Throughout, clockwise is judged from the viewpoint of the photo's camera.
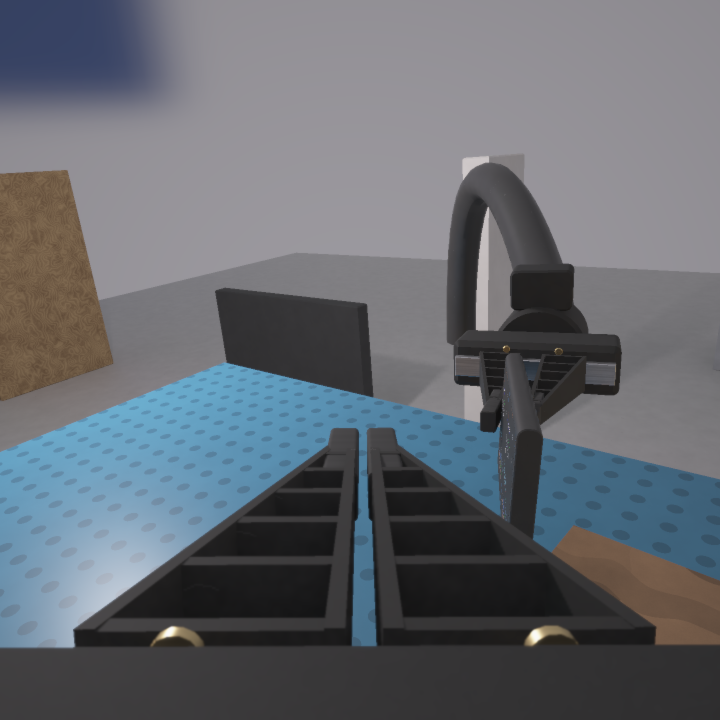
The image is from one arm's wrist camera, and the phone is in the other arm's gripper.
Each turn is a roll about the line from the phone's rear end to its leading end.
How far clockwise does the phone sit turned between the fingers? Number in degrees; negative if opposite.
3
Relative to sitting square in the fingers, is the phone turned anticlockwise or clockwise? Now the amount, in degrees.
3° clockwise
